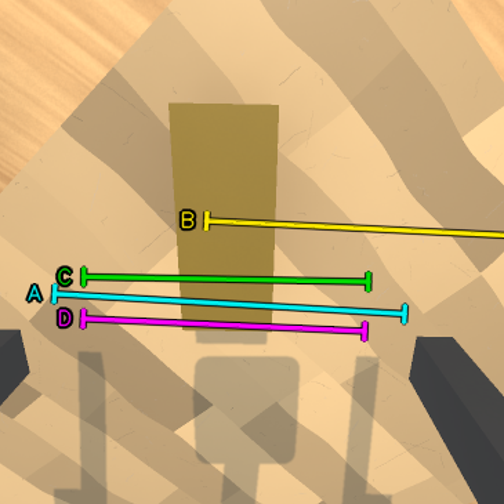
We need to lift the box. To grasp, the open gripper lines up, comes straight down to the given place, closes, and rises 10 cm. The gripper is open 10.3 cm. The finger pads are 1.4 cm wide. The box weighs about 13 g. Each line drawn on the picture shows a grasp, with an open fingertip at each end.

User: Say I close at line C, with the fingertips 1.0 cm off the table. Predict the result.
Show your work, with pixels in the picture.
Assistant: Open fingertips: [83, 276] and [368, 281]
Way in: clear.
The fingers overlap it by 1.7 cm from their tips.
Width at the pads: 2.8 cm
Once gripped, the pads press on it head-on.
Weight: about 13 g
Center of mass: [229, 215], 2.5 cm horizontally from the middle of where it's gripped
The pads can hold that.
Answer: It's held firmly, and lifts cleanly.
